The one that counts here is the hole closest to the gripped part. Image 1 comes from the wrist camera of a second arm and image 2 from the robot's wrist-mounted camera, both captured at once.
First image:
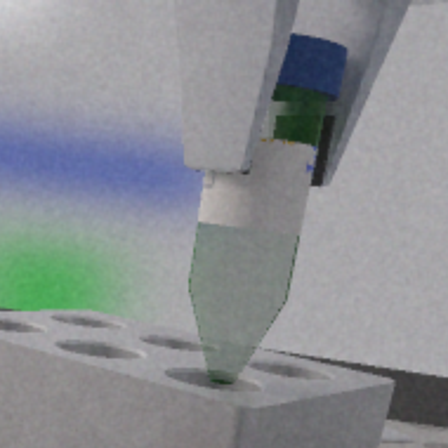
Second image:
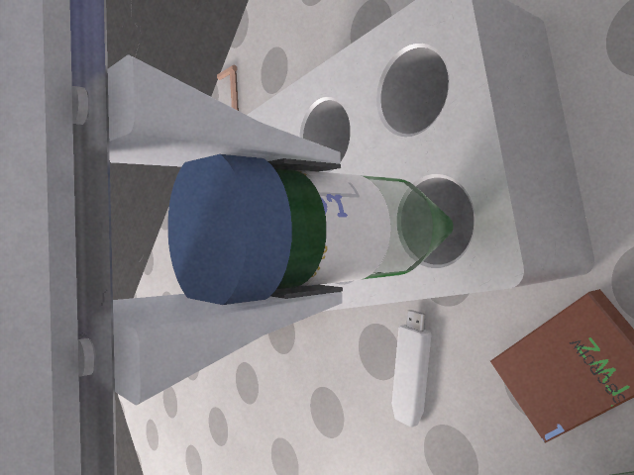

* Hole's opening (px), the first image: [215, 379]
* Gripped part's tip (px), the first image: [221, 382]
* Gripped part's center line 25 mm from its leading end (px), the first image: [239, 281]
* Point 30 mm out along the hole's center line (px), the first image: [236, 259]
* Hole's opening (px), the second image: [433, 221]
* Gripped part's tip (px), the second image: [444, 226]
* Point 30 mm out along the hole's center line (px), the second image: [361, 221]
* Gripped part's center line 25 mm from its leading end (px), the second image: [385, 227]
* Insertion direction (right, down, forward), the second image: [0.75, -0.02, 0.66]
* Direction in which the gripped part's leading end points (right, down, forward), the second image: [0.75, -0.02, 0.66]
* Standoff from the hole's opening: 0 mm
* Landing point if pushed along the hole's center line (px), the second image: [444, 226]
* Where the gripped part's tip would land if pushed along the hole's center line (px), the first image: [221, 382]
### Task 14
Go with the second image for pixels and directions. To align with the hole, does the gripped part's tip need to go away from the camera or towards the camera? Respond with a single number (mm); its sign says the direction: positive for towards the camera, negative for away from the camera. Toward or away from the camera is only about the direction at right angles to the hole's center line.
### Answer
-4
